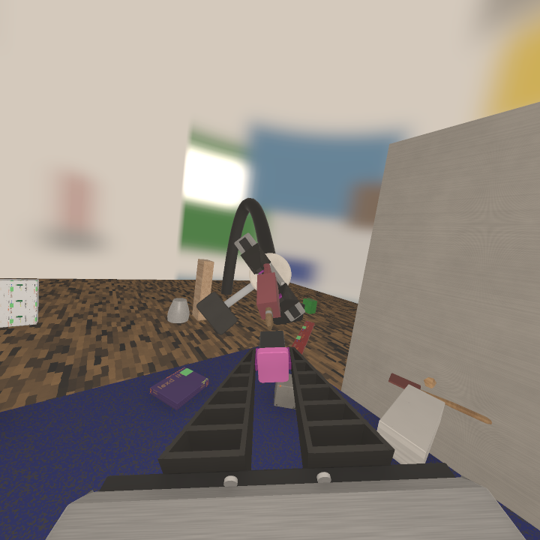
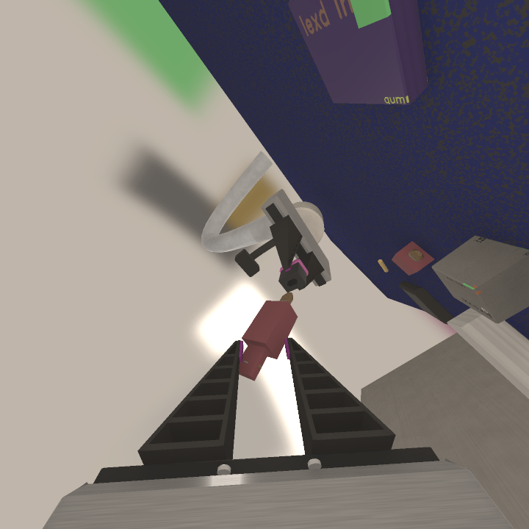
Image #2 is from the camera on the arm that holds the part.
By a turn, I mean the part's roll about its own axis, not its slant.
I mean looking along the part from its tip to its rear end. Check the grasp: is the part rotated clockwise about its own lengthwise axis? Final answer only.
yes
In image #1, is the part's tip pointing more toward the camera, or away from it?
toward
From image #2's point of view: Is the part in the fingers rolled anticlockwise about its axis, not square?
yes
